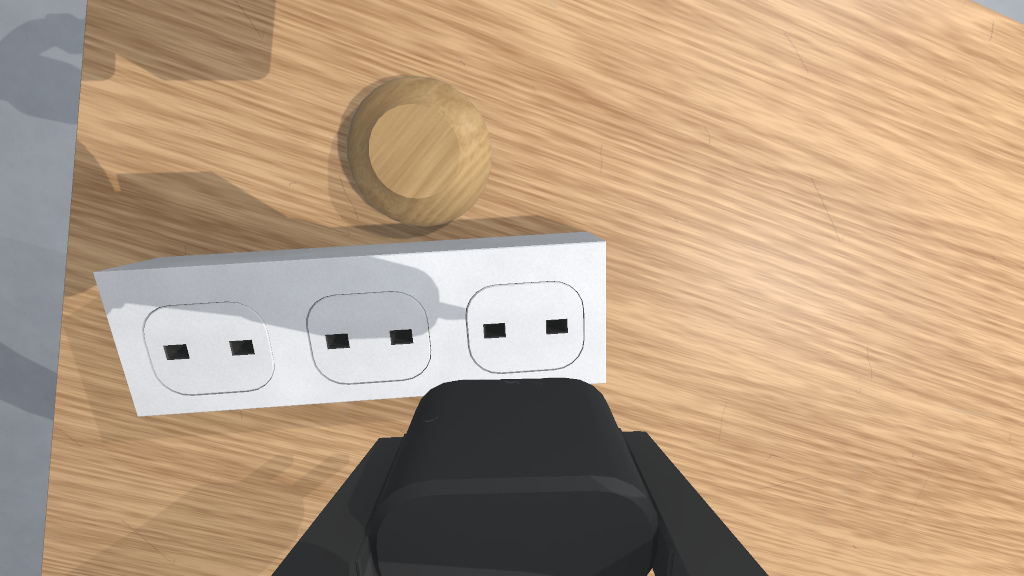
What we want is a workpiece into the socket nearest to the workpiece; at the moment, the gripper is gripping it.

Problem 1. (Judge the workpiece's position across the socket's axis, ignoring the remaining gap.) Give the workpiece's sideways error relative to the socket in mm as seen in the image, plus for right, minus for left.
-6.6 mm

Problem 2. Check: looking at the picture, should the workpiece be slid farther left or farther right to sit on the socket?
Farther right

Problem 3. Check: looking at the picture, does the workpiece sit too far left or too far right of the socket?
Too far left

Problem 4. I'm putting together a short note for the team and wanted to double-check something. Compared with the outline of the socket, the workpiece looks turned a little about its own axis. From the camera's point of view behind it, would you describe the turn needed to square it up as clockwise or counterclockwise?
Counterclockwise

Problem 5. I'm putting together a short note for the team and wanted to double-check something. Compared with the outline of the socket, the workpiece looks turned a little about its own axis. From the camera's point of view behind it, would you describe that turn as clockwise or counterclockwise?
Clockwise

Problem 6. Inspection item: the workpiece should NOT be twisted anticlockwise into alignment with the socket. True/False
False

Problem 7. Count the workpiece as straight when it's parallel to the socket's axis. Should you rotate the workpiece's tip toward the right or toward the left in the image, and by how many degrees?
Toward the left, 2°

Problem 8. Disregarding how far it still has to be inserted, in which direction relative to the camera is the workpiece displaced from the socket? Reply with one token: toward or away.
away
